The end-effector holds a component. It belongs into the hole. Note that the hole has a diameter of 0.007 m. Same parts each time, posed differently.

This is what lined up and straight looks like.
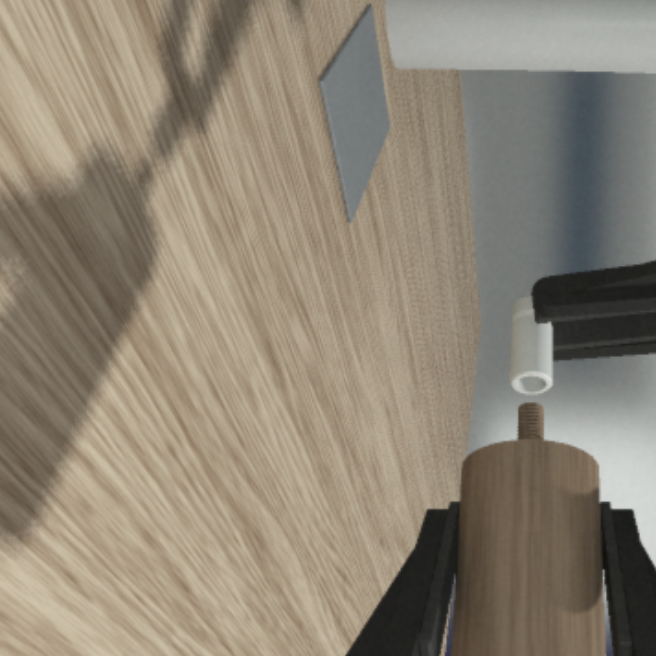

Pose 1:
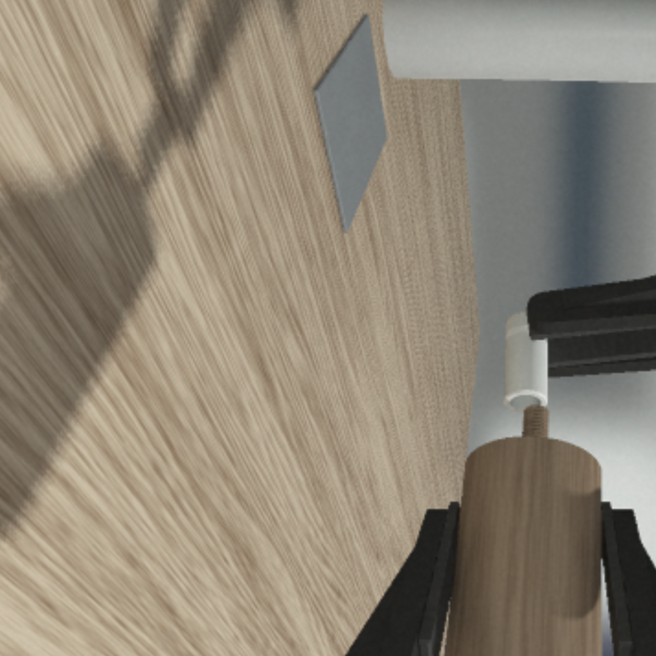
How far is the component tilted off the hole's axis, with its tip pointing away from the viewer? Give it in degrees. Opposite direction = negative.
3

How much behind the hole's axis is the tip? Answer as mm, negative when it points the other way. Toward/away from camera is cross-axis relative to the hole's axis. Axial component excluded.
3.2

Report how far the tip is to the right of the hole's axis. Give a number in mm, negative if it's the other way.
2.5
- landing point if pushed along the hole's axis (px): [536, 410]

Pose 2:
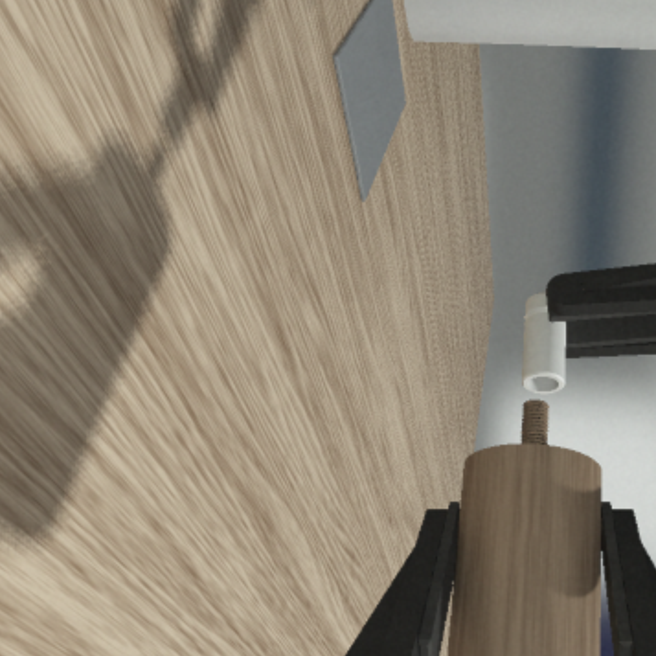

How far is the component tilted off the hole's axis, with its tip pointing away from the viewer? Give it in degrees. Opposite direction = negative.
-2

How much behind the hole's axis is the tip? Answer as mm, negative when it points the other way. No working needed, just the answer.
0.7

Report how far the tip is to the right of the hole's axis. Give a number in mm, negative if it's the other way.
-1.4
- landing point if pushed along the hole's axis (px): [536, 385]

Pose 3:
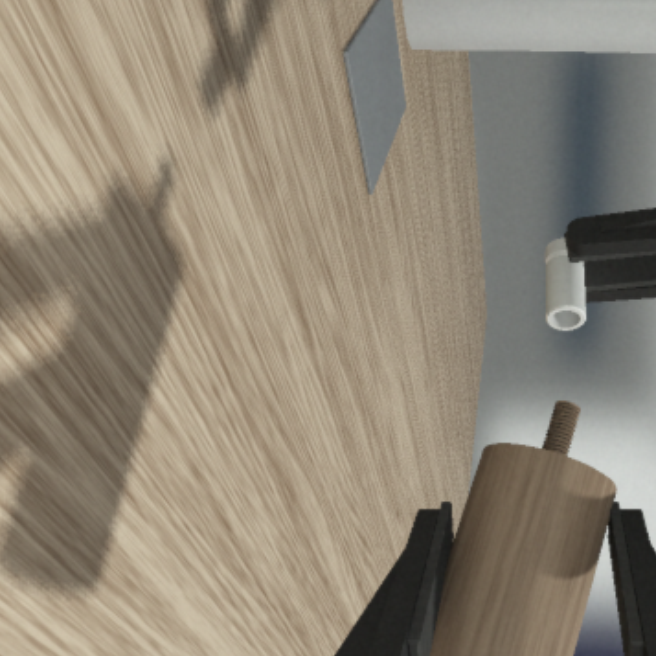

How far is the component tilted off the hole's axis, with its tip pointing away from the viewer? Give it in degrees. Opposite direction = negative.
-8

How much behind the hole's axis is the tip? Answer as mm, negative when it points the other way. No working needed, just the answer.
-1.3

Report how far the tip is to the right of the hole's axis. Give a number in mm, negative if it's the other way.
0.0
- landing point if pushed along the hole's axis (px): [565, 316]

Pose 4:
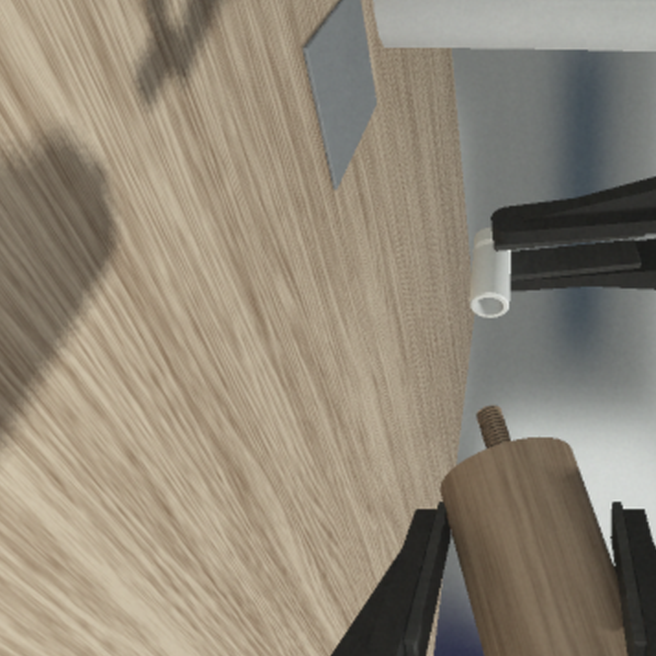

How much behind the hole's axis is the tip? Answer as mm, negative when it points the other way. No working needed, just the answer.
1.4

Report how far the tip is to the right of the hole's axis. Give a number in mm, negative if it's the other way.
1.1
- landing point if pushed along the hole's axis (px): [493, 310]
